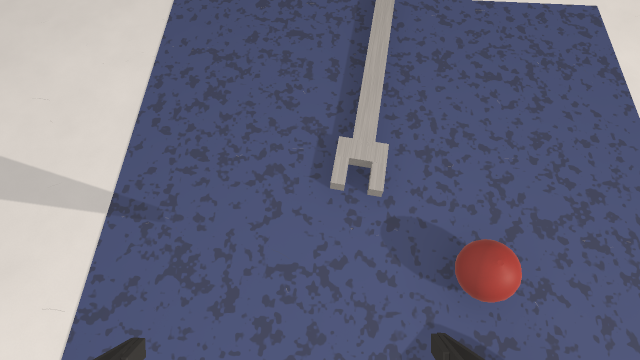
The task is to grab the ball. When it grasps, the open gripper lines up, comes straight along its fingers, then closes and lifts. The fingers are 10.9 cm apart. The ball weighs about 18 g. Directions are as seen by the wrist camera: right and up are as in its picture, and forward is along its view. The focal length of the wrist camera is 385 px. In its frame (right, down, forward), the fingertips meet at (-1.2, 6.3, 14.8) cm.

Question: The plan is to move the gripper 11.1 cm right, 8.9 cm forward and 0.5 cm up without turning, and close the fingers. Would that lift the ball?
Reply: Yes

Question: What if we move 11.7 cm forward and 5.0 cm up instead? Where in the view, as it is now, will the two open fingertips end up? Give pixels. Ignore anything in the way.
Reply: (223, 200) and (381, 198)
